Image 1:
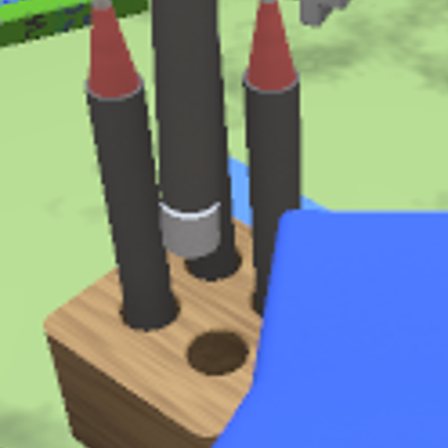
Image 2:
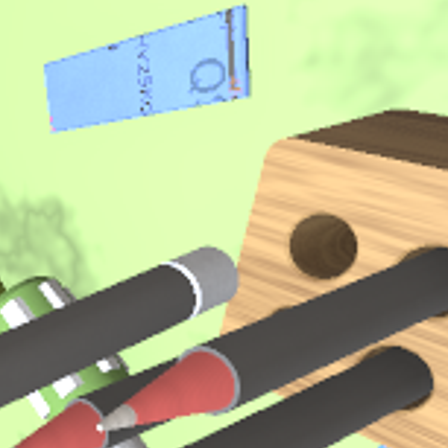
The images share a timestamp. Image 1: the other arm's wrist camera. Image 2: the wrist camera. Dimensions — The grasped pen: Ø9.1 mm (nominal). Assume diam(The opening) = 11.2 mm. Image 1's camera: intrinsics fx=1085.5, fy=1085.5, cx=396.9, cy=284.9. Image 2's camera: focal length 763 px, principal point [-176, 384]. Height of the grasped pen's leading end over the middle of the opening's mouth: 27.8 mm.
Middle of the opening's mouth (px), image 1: [217, 350]
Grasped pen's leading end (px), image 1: [191, 244]
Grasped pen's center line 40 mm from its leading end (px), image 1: [184, 20]
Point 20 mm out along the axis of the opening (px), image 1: [209, 271]
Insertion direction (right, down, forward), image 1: [-0.05, 0.71, 0.70]
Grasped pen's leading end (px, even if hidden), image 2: [216, 273]
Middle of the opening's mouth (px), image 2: [320, 247]
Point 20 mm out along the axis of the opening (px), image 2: [241, 276]
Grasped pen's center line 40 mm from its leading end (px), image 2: [7, 367]
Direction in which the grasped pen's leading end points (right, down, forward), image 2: [0.87, -0.36, 0.34]
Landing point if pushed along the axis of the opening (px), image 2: [329, 232]
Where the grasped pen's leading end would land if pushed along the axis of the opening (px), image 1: [204, 358]

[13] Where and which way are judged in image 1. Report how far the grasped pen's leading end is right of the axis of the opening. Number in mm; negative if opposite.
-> -3

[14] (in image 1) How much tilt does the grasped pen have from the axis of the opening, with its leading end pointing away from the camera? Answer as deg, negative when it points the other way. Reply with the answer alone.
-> -3

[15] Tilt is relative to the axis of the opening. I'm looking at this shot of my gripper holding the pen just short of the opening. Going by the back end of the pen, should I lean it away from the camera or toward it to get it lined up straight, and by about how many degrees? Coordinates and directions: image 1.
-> Toward the camera, 3°

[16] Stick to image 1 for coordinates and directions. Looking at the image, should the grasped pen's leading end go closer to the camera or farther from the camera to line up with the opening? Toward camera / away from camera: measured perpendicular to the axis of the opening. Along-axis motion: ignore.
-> Farther

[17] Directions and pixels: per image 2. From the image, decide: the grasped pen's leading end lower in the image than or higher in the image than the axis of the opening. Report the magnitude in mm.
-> Higher, 2 mm

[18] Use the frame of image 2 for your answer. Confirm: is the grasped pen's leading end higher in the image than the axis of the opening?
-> Yes
